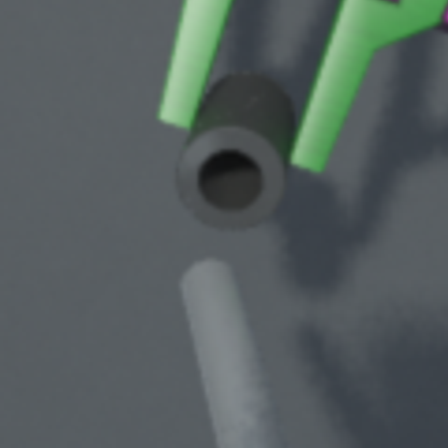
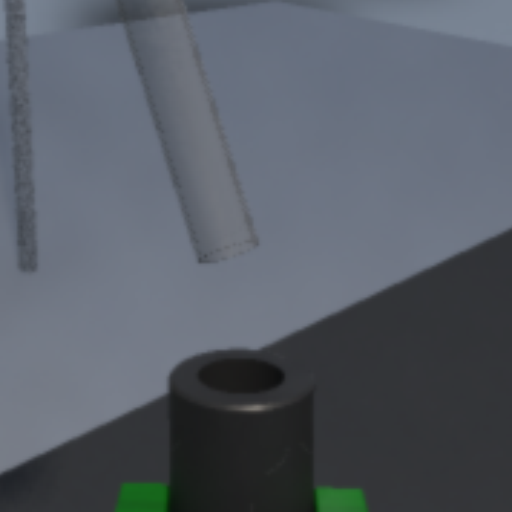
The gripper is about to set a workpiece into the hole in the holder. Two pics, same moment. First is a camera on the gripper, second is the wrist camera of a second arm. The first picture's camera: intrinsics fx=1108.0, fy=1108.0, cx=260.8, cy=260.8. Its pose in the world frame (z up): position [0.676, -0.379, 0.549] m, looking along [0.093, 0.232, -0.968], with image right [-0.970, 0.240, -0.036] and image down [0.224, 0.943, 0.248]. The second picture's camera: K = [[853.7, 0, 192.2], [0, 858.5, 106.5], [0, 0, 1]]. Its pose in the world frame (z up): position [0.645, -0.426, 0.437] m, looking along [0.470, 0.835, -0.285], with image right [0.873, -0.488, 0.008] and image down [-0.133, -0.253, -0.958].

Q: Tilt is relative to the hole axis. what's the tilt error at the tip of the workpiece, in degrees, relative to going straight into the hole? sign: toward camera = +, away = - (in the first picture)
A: +5.4°
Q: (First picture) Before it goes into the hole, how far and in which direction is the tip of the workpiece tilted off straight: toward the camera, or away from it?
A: 5.4° toward the camera
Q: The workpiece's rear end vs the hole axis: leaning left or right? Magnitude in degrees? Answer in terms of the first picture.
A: Right, 17.2°
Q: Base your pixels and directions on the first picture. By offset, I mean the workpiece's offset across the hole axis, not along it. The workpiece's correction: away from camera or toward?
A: Toward the camera.
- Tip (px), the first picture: (209, 283)
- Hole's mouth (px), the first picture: (230, 180)
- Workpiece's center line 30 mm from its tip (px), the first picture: (244, 414)
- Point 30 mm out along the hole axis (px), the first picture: (207, 261)
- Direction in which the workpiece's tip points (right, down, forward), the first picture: [-0.19, -0.56, 0.81]
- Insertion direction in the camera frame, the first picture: [0.07, -0.43, 0.90]
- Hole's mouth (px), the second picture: (241, 375)
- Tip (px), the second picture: (228, 252)
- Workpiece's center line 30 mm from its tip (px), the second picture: (160, 36)
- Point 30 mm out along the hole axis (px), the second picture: (241, 126)
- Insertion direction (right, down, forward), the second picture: [0.01, 1.00, 0.09]
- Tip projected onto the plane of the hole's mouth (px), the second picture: (228, 337)
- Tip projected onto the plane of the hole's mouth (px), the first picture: (217, 251)
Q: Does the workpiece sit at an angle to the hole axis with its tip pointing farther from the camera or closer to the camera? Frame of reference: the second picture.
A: Closer
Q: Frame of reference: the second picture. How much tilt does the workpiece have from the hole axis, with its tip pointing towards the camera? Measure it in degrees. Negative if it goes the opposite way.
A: 4.5
